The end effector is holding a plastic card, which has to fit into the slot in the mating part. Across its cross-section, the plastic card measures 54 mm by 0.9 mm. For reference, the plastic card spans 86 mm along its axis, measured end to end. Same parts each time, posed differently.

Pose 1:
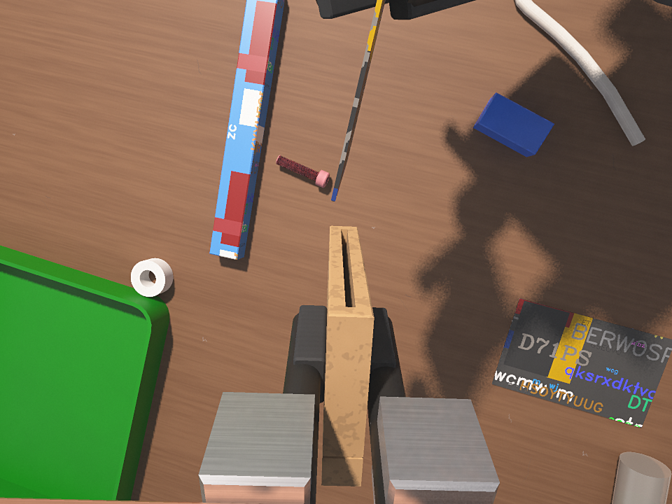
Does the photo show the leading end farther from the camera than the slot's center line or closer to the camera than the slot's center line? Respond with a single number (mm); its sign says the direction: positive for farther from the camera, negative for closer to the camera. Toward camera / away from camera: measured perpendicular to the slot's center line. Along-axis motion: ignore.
+4.6
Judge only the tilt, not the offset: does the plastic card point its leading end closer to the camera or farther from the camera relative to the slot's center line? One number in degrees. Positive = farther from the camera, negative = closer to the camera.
+1
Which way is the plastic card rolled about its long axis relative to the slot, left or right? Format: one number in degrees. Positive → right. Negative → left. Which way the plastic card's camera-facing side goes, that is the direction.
-4
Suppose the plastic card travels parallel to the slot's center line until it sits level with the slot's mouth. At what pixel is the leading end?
(337, 253)

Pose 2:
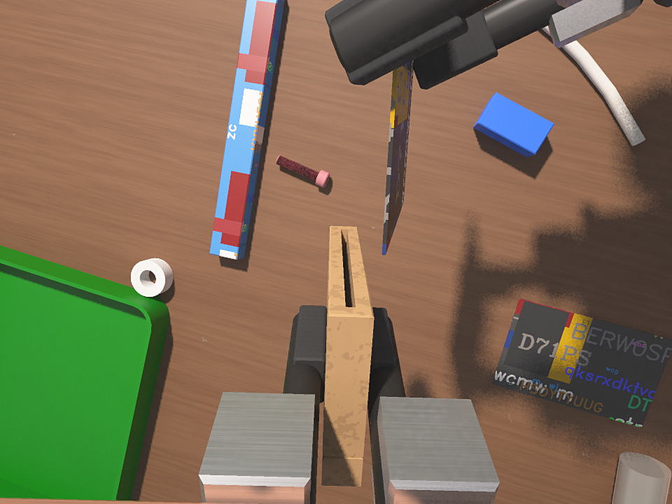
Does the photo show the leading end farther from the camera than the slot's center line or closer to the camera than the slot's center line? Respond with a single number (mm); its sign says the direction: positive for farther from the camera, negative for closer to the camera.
+14.7
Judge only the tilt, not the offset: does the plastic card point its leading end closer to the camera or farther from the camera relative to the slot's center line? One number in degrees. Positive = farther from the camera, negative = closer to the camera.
0
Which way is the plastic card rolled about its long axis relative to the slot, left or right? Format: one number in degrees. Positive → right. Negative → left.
-13
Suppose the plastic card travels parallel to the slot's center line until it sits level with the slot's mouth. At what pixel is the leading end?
(392, 245)

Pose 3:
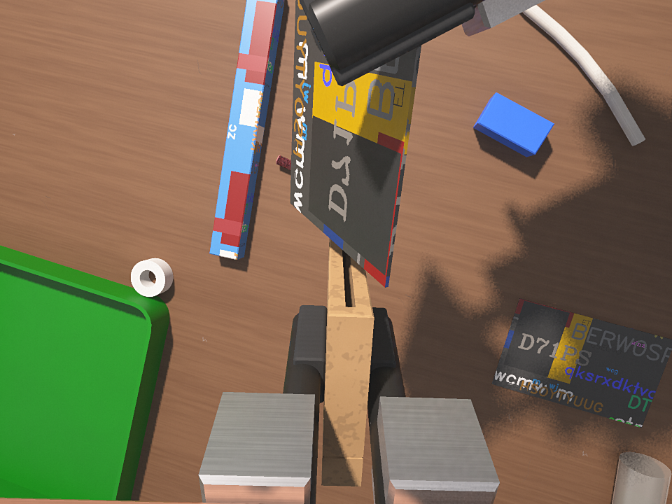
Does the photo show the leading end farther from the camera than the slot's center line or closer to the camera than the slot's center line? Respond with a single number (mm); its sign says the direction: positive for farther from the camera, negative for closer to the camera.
+0.1
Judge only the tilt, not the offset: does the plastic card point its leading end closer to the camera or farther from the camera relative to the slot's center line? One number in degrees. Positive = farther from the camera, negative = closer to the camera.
+6
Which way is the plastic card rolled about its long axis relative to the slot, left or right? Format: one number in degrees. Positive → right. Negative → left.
+27
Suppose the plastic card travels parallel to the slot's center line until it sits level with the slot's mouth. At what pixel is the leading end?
(329, 258)
